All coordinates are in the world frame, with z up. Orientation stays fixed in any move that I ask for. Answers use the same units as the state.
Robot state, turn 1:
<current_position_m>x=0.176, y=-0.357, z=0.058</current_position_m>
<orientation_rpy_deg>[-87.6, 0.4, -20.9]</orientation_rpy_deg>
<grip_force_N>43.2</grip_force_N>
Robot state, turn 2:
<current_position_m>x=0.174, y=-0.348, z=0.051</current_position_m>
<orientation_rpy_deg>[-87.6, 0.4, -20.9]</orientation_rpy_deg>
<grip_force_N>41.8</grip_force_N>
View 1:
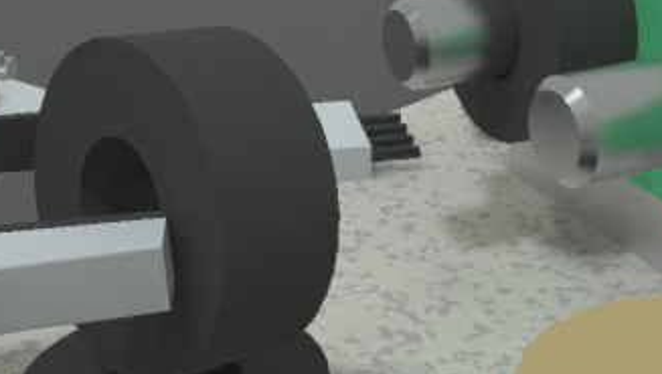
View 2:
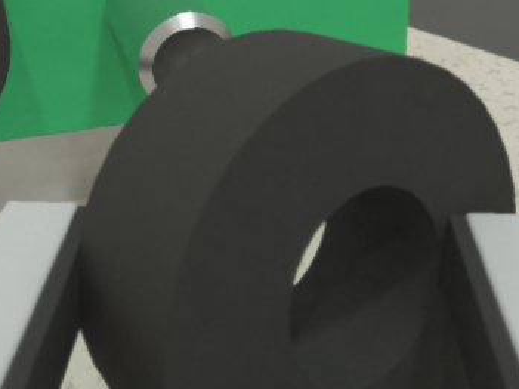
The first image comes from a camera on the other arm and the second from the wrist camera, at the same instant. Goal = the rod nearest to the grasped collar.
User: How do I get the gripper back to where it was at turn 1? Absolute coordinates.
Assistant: x=0.176, y=-0.357, z=0.058
